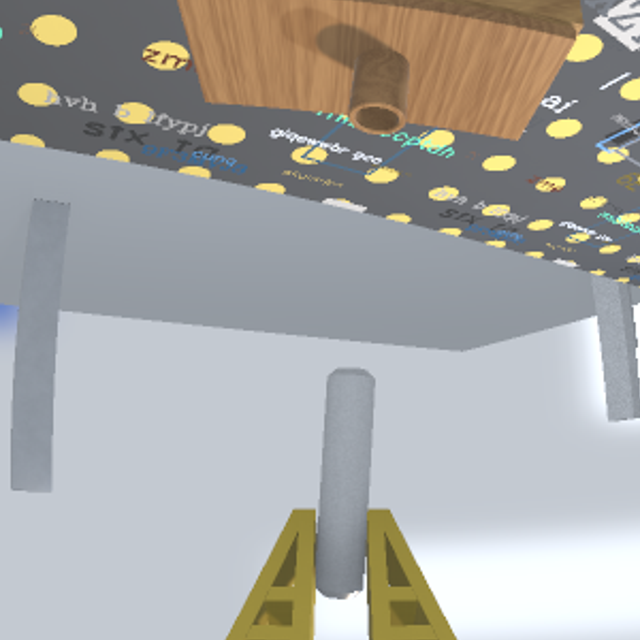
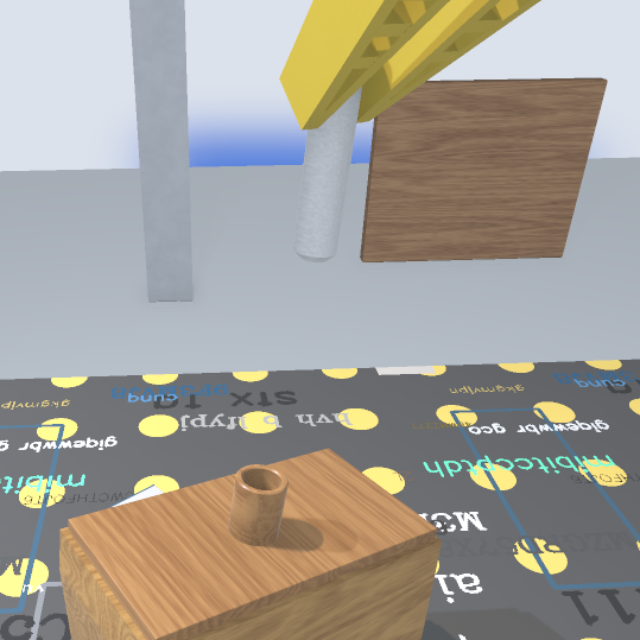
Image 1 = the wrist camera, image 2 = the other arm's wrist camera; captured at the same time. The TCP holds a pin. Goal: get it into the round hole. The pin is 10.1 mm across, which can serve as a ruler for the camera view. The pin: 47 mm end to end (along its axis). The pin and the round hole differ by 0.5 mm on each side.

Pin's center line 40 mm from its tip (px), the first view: x=340, y=561
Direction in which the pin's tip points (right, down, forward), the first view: [0.06, -0.97, 0.24]
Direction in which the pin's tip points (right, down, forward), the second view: [-0.07, 0.87, 0.49]
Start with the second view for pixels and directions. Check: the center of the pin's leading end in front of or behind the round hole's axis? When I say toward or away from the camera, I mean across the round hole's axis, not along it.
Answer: In front
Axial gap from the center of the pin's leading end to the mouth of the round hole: 65 mm
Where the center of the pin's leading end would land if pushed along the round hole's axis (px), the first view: x=379, y=109
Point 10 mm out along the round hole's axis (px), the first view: x=373, y=153
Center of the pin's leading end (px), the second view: x=313, y=257
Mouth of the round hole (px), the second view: x=262, y=478
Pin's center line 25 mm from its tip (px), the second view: x=329, y=145
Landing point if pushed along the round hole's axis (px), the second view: x=272, y=487
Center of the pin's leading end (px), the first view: x=351, y=370
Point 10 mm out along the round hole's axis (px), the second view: x=267, y=447
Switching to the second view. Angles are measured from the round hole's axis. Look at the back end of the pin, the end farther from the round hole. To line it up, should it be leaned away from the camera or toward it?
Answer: Away
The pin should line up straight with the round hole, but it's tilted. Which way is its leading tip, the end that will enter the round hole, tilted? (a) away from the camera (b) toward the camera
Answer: a
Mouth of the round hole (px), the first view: x=376, y=120
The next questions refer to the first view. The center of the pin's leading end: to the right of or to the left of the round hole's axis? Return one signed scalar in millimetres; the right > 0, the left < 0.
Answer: 0
